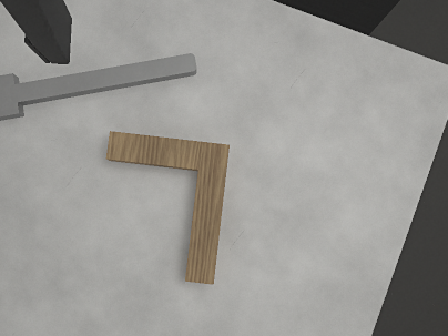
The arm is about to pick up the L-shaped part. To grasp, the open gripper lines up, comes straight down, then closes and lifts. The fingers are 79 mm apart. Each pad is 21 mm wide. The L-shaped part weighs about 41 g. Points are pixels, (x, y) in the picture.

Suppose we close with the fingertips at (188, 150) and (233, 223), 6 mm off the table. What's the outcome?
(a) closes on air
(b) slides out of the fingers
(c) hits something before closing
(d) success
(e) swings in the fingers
c
